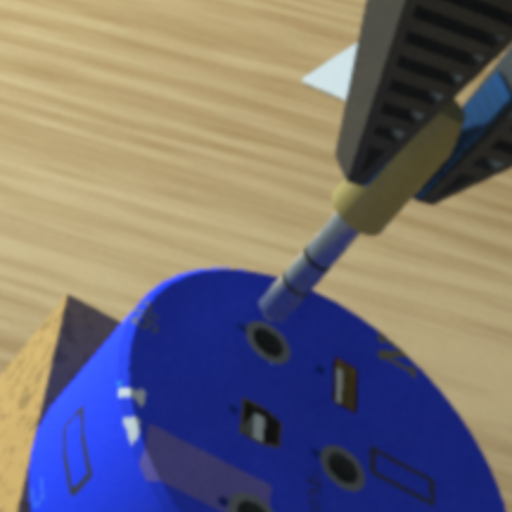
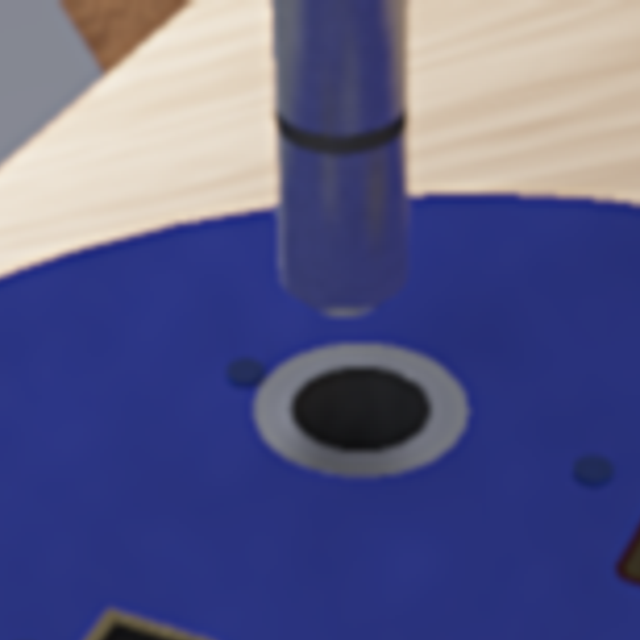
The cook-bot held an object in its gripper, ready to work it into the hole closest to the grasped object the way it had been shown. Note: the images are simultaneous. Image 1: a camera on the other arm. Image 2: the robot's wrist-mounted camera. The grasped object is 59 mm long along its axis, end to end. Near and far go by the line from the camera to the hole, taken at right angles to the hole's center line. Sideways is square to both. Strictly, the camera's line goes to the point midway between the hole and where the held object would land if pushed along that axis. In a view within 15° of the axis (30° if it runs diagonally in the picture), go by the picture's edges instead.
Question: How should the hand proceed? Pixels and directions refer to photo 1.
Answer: Move the object 4 mm right and 2 mm closer to the camera. Then push it straight in.
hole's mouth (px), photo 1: (268, 342)
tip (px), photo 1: (270, 313)
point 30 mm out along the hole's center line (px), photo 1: (358, 245)
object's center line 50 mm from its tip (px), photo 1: (420, 139)
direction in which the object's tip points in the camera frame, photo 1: [-0.58, 0.64, 0.51]
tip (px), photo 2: (344, 289)
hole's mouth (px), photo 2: (360, 409)
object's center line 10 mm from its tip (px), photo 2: (341, 97)
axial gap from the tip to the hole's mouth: 4 mm
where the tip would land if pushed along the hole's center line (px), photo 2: (344, 360)
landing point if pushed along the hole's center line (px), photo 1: (258, 325)

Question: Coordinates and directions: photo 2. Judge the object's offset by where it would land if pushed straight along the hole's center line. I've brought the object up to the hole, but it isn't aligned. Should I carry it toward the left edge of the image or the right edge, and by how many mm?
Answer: The right edge, 1 mm

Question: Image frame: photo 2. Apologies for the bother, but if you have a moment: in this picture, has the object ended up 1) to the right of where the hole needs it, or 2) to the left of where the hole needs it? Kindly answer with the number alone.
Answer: 2
